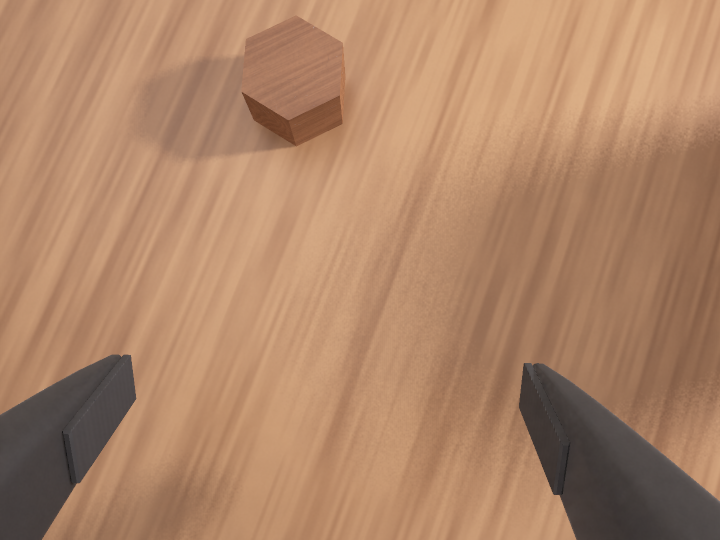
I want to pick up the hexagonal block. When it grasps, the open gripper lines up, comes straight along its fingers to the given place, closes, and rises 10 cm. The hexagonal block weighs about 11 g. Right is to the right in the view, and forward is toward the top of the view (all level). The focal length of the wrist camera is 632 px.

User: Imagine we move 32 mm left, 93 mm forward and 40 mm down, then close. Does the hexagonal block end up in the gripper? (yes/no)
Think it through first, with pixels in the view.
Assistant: Open fingertips: (100, 90) and (380, 94)
Their height above the table: 11 mm
Way in: clear.
The fingers overlap it by 16 mm from their tips.
Width at the pads: 29 mm
Once gripped, the pads press on it head-on.
Weight: about 11 g
Center of mass: (296, 83)
The pads can hold that.
Answer: yes

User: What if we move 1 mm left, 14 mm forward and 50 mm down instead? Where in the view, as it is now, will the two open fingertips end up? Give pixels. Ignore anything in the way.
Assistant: (190, 334) and (477, 340)

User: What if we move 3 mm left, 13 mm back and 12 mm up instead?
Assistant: (96, 438) and (522, 448)

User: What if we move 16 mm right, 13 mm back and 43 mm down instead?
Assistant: (236, 421) and (543, 428)

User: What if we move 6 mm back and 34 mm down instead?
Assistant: (175, 397) and (493, 404)
